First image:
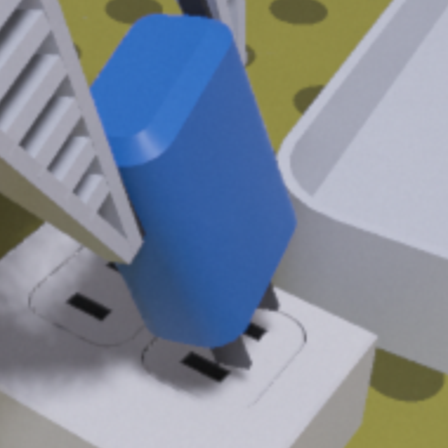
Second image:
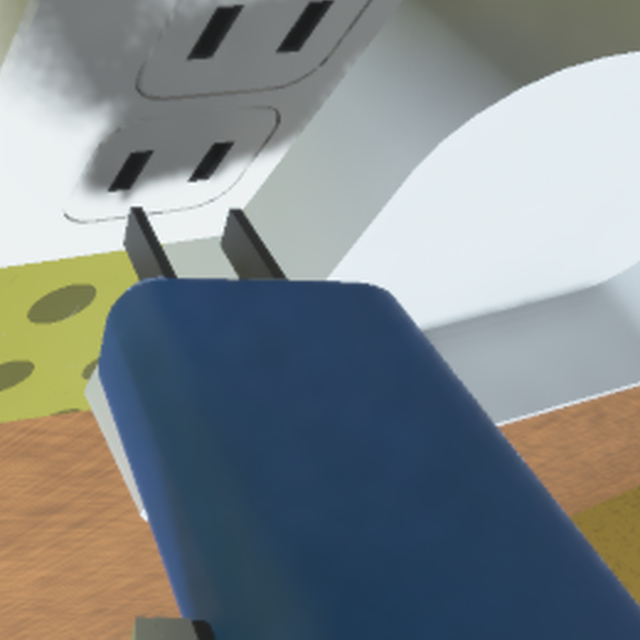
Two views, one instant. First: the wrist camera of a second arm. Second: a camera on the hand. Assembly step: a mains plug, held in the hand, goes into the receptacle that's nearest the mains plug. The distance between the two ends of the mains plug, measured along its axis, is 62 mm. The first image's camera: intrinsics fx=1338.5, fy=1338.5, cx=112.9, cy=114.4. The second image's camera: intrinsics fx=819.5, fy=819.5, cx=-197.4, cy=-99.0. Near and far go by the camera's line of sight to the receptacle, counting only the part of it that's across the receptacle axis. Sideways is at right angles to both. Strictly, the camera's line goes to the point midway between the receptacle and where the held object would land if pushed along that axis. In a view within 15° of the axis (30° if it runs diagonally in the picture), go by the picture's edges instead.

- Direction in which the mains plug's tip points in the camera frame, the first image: [0.32, 0.72, 0.62]

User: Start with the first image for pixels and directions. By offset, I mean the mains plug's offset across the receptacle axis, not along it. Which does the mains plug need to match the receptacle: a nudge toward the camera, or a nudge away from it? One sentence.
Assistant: It needs a nudge away from the camera.
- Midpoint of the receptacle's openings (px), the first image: (224, 346)
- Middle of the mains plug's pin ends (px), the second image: (179, 224)
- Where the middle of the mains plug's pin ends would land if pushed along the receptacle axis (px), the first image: (246, 358)

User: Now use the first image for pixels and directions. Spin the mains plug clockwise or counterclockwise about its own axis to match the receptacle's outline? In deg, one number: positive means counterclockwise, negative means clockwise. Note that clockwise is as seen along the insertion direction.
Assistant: -7

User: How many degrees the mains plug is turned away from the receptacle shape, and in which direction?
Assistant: 7° counterclockwise

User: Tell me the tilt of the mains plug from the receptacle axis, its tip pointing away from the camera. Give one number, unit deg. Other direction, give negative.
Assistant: 9

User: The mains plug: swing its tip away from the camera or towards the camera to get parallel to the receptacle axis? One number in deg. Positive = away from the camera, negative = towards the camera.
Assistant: -9
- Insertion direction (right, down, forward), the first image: [-0.02, 0.82, 0.57]
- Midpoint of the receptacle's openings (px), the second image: (171, 166)
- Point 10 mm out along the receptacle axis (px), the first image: (229, 304)

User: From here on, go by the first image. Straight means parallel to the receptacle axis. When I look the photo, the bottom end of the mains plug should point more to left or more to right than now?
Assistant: left

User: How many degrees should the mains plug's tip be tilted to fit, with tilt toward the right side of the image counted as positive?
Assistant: -19°
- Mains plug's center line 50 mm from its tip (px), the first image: (164, 129)
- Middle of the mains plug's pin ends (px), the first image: (249, 335)
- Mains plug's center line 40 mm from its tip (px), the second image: (369, 568)
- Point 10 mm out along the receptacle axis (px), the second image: (217, 234)
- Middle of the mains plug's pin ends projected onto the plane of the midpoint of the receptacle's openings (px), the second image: (156, 188)
